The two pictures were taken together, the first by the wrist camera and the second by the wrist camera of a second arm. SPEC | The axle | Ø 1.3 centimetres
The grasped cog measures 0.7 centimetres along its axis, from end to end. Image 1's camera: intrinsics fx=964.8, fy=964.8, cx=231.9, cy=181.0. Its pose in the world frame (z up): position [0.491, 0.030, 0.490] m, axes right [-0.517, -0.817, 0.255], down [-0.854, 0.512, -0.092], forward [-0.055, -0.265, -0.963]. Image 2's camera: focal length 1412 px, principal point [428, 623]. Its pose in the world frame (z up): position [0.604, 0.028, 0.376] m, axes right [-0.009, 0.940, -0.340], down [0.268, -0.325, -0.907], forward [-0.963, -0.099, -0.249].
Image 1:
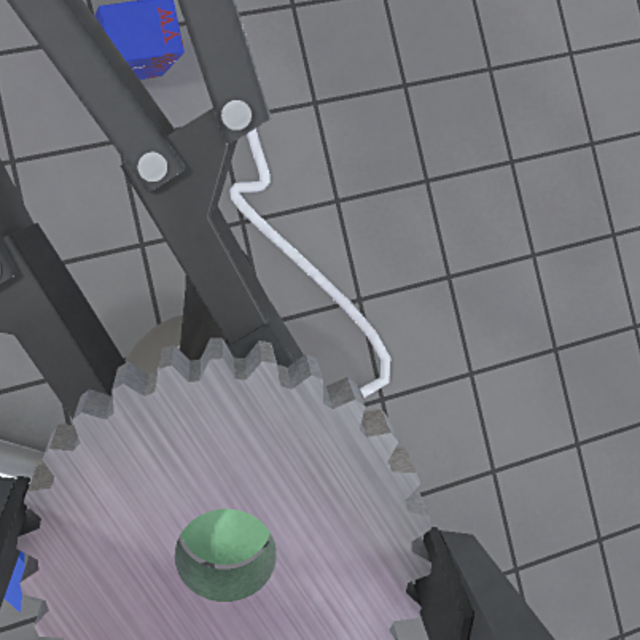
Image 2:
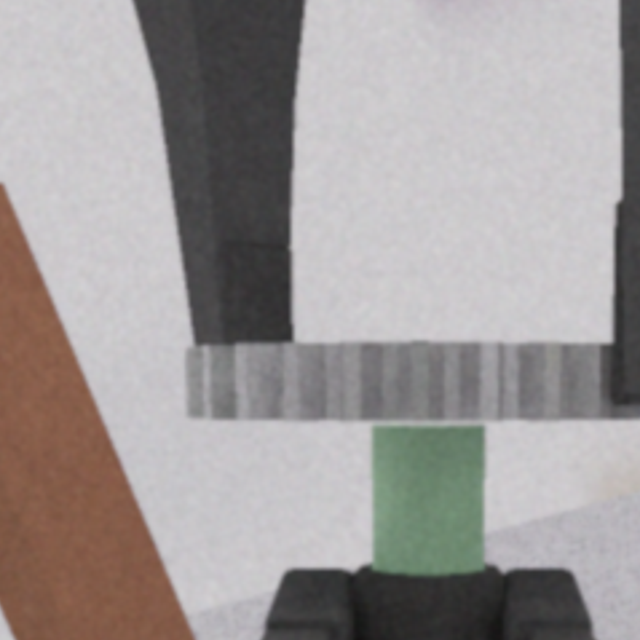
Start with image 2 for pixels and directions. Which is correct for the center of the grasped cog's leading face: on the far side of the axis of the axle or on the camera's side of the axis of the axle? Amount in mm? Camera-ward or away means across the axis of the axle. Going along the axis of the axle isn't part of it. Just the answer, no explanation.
0.1 mm to the camera's side
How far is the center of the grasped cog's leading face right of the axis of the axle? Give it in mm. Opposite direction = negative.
0.1
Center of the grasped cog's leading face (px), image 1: [224, 525]
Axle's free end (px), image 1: [225, 522]
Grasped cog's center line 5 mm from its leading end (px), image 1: [225, 545]
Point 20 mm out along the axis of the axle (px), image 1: [227, 611]
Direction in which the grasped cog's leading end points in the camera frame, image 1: [-0.02, -0.18, 0.98]
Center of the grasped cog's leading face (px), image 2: [428, 417]
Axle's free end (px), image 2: [428, 425]
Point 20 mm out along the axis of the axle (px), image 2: [428, 243]
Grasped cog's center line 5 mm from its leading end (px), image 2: [428, 372]
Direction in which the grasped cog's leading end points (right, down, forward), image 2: [0.00, 0.99, 0.16]
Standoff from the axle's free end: 0.9 mm
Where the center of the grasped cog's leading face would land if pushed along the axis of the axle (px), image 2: [428, 425]
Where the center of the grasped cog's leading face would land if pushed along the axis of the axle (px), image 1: [224, 522]
